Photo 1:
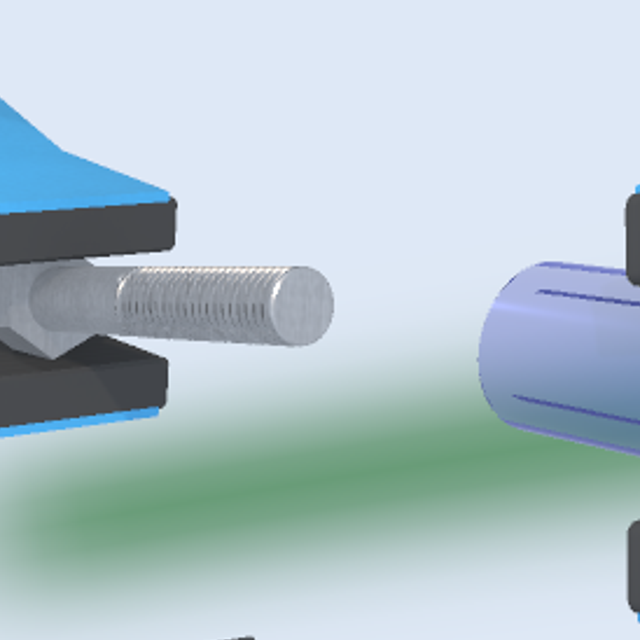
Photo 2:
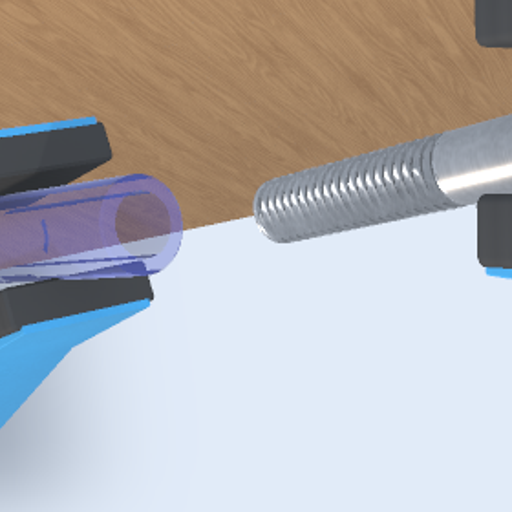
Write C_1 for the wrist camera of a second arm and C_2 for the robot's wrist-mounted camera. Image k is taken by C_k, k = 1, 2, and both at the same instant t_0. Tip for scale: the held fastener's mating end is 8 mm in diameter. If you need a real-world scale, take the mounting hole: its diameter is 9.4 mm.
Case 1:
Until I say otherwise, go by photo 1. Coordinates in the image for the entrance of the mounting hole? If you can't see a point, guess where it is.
(538, 346)
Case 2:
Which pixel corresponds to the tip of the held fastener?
(304, 306)
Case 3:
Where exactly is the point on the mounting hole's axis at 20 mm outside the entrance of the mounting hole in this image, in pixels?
(375, 318)
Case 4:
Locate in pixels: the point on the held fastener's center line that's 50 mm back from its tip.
(40, 298)
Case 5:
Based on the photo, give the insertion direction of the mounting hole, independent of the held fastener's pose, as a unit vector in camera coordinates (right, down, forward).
[0.45, 0.19, -0.87]
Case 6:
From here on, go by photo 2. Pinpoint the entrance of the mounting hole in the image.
(143, 224)
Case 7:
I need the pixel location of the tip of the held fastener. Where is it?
(277, 211)
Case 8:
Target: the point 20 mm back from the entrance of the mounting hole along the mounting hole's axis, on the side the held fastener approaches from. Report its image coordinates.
(239, 213)
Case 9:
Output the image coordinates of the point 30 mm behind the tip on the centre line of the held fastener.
(481, 162)
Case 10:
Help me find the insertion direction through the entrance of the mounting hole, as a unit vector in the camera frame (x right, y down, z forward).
[-0.45, 0.09, 0.89]
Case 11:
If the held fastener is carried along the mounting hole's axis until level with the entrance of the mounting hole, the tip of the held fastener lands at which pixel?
(134, 226)
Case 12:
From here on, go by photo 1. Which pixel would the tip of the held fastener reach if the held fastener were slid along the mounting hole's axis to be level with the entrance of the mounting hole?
(525, 344)
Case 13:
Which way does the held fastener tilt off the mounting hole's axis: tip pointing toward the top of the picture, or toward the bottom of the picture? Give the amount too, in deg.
up, 5.0°
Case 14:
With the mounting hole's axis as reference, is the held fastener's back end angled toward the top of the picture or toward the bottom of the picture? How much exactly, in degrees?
down, 5.0°
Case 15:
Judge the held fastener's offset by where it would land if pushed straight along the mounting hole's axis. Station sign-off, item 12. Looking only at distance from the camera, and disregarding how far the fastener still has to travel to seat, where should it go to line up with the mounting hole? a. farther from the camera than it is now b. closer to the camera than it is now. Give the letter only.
a
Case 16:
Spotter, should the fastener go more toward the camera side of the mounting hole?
No
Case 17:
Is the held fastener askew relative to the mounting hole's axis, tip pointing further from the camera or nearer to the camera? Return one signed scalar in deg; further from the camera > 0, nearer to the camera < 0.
-1.0
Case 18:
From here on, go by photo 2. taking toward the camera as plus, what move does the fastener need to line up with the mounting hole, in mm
-1.5 mm
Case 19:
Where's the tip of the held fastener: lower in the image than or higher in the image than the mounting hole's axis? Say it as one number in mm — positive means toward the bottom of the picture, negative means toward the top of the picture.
0.2
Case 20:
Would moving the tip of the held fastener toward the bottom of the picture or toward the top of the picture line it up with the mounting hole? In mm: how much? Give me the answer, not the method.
up, 0.2 mm
